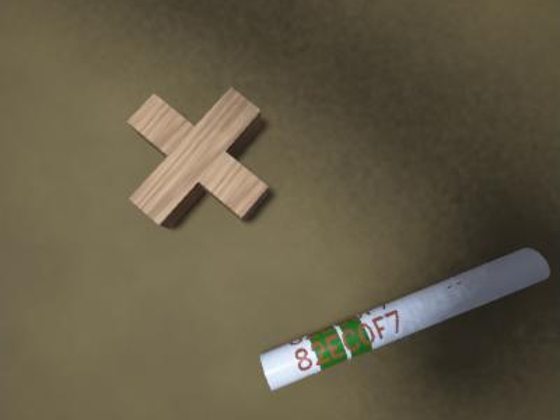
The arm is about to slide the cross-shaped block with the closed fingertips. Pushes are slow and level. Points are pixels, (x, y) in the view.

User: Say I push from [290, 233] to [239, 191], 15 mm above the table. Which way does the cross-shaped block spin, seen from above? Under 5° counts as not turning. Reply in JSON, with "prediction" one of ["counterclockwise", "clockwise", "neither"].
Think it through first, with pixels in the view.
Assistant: In the view, it goes mostly left.
The center of mass is at [199, 159].
The push's line passes through the center of mass.
Pushing left, through the center of mass, slides it with almost no turn.
Answer: {"prediction": "neither"}
